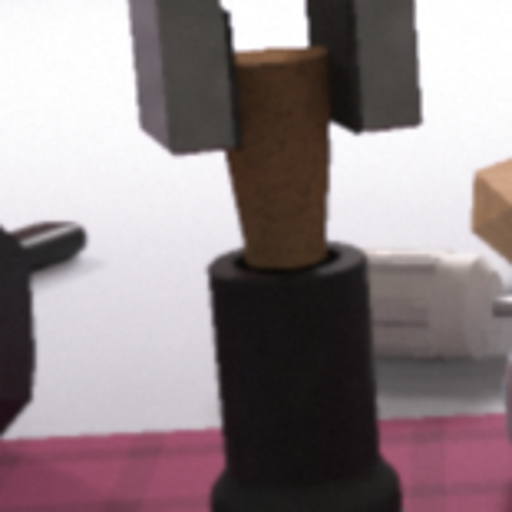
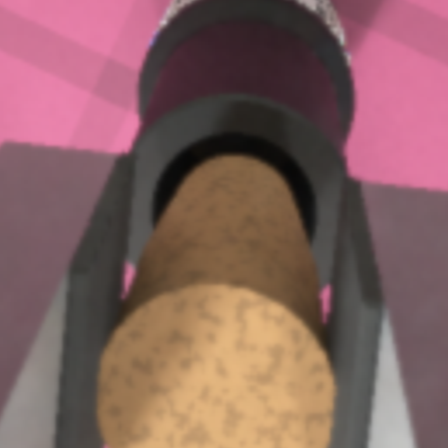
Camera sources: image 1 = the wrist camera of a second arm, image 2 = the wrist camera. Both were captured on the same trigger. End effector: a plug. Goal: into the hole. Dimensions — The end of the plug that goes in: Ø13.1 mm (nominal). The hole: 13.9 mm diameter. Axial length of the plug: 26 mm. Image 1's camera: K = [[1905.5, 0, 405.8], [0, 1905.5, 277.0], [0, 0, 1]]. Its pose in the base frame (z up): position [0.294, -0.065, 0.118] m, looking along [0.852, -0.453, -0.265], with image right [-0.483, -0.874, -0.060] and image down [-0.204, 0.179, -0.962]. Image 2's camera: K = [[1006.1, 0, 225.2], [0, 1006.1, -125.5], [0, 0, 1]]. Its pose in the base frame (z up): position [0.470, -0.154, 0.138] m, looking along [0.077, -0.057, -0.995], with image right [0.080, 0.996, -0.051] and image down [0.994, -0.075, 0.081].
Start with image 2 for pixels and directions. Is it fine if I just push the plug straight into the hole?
Yes. It's lined up and straight, so guide it straight in.
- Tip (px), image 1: (286, 257)
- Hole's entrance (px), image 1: (287, 258)
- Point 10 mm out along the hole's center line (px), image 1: (280, 180)
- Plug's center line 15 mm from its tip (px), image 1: (277, 139)
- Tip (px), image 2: (234, 214)
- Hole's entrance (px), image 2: (233, 213)
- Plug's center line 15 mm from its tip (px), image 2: (224, 307)
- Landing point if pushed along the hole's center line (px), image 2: (235, 213)
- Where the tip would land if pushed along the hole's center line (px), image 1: (286, 259)
